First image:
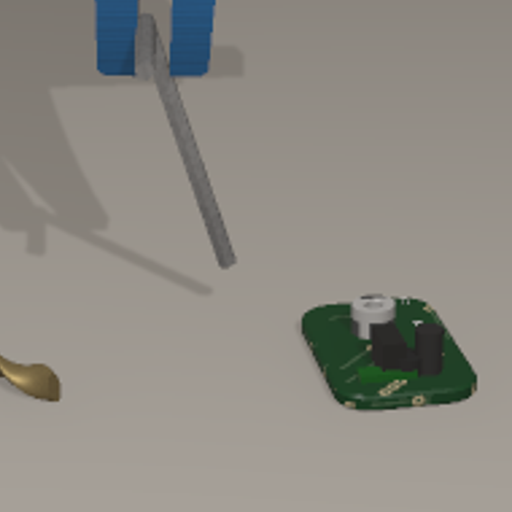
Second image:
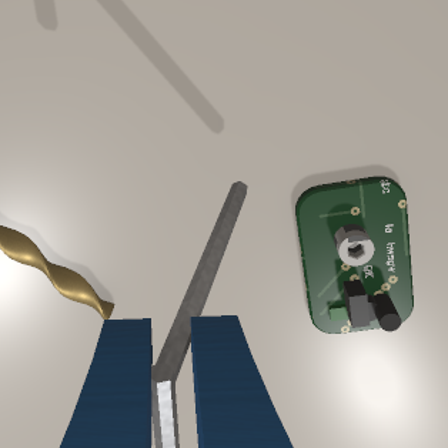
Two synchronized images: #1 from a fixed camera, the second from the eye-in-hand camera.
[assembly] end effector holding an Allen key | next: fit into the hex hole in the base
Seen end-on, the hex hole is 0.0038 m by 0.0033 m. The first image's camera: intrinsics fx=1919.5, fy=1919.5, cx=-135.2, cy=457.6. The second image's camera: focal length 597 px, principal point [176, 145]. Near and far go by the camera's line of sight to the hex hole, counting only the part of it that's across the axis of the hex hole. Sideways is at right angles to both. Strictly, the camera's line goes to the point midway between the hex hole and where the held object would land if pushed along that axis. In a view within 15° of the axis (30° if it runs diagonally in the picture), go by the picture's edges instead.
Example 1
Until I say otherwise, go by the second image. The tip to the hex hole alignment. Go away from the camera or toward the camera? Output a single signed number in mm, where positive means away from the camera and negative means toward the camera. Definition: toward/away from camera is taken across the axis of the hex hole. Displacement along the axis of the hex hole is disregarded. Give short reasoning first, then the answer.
The second image: tip at [240, 187], hex hole at [356, 250]
The first image: tip at [227, 263], hex hole at [373, 303]
Let g be the gap along the axis, d the offset away from the second image's camera, and s the offset to the right in the second image
s ≈ -18.8 mm
In the second image it looks -20.4 mm out along the axis: 0.54 g + 0.84 d + 0.11 s = -20.4
In the first image it looks 7.5 mm out along the axis: 0.91 g - 0.38 d + 0.16 s = 7.5
Solving: g = 1.9 mm, d = -23.1 mm
Final answer: +23.1
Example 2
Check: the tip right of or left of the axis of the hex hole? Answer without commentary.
Left
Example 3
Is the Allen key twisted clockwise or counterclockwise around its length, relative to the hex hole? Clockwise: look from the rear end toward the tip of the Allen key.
Clockwise
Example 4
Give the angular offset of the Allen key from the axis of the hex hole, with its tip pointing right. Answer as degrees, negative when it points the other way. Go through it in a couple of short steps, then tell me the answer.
Tip at [240, 187]
50 mm back along its center line: [163, 379]
If it were straight, that would be at [262, 347]
The difference has a component of 109.4 px left
At about 7.48 px/mm, that's 109.4 / 7.48 = 14.6 mm
Its rear end leans asin(14.6 / 50) = 17° that way, so its tip points right
Final answer: +17
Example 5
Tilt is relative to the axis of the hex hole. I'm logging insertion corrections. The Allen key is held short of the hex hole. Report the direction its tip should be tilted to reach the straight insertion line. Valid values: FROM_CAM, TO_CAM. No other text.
FROM_CAM
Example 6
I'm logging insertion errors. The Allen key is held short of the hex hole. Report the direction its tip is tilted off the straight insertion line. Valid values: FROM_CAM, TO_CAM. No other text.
TO_CAM
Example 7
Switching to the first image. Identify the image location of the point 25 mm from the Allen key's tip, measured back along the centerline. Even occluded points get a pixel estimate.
[188, 150]
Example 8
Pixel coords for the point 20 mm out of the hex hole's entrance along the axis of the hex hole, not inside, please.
[375, 198]
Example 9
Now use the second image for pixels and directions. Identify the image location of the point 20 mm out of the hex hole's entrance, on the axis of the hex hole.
[382, 305]
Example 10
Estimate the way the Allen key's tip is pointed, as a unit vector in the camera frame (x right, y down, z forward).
[0.30, -0.46, 0.84]
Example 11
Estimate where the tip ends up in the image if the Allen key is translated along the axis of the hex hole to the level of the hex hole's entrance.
[239, 183]
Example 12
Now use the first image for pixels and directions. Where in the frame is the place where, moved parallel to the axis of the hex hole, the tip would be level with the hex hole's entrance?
[228, 272]
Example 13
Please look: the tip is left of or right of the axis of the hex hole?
Left
